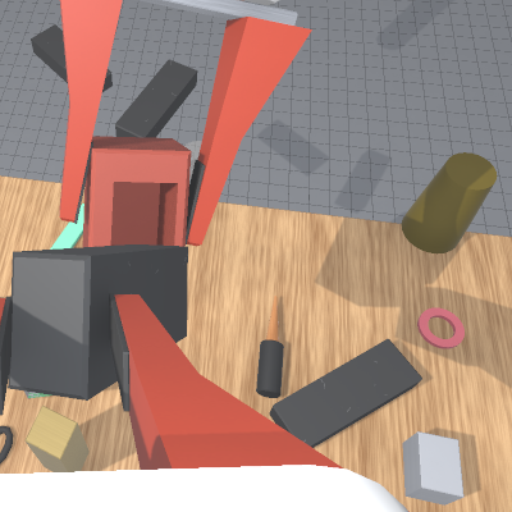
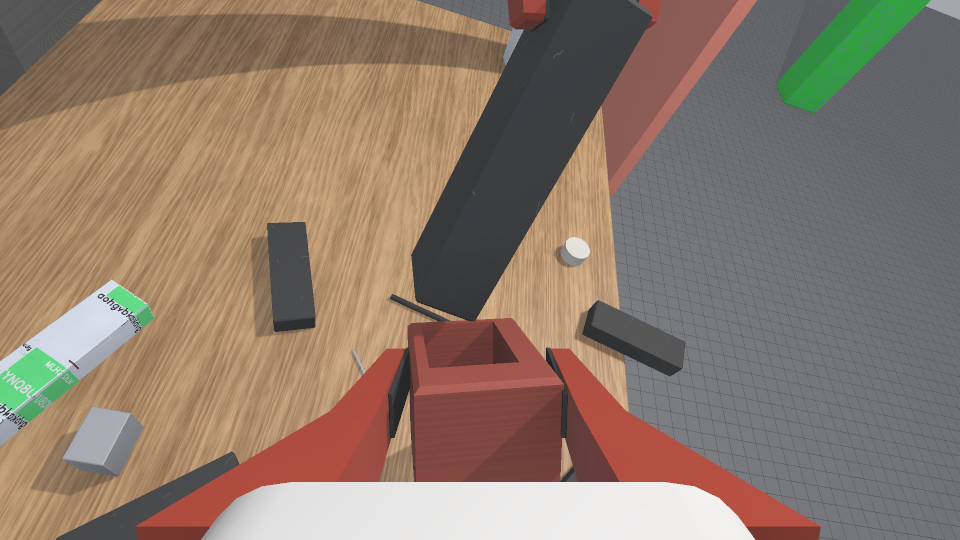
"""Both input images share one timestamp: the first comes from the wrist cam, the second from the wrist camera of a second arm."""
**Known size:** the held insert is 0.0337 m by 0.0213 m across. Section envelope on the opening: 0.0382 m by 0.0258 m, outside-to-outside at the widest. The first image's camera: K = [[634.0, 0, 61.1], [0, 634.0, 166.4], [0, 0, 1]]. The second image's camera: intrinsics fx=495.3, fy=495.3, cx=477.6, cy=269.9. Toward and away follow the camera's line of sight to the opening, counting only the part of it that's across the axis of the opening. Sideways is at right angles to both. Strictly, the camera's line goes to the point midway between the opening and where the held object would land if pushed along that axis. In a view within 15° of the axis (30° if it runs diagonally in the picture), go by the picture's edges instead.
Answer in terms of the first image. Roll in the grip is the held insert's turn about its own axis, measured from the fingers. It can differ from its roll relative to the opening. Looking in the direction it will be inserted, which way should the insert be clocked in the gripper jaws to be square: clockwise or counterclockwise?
Counterclockwise
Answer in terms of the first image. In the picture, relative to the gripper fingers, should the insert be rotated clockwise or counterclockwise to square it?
It should be rotated counterclockwise.
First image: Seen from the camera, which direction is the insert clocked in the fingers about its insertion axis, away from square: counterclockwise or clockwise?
clockwise
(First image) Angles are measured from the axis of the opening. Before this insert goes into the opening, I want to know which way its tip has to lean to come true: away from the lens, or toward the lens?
Toward the lens
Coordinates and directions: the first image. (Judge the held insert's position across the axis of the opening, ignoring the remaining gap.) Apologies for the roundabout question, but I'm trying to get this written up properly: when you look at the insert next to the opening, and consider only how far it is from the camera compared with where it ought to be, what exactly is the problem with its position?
It's too far from the camera
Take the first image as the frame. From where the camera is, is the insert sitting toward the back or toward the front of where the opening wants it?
back
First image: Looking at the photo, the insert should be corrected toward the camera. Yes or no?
Yes
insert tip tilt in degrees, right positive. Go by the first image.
16
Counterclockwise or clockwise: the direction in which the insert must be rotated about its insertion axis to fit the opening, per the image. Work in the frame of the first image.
clockwise
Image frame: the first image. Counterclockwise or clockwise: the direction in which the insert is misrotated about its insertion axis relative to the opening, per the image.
counterclockwise
